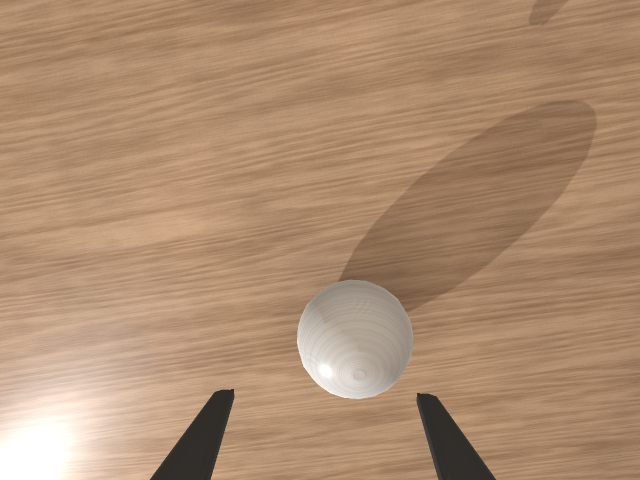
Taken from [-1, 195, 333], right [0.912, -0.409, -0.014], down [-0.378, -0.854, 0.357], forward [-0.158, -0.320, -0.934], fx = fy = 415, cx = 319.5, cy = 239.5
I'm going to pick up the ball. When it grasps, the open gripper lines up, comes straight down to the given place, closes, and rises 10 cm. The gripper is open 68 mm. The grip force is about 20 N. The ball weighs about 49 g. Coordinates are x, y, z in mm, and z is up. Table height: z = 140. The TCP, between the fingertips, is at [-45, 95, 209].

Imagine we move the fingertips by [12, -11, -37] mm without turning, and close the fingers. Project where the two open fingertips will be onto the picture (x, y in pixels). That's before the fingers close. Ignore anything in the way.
[285, 346] and [433, 349]

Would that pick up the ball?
Yes
